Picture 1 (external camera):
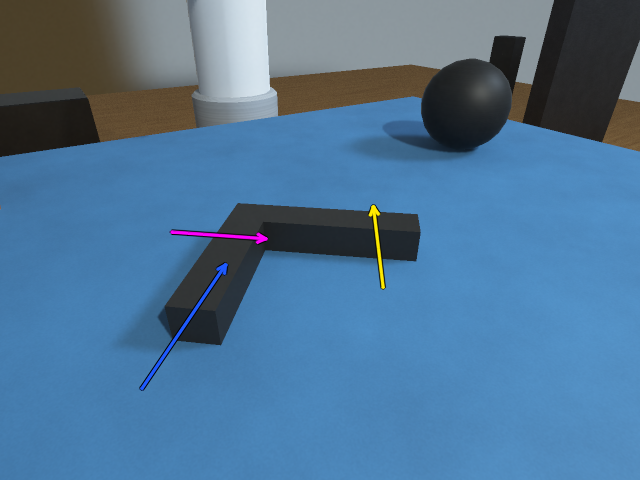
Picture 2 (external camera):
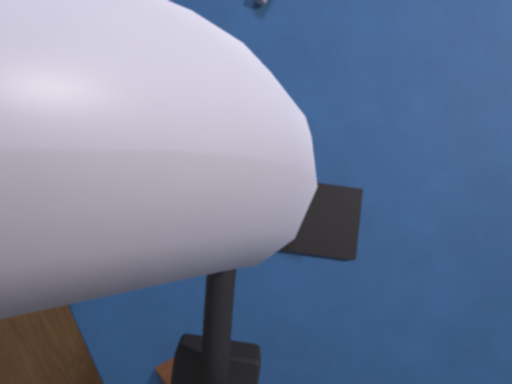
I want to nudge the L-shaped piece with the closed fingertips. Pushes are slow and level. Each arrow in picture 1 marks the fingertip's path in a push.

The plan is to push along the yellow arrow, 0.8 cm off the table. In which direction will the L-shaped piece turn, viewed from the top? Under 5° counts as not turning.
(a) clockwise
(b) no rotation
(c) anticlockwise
c
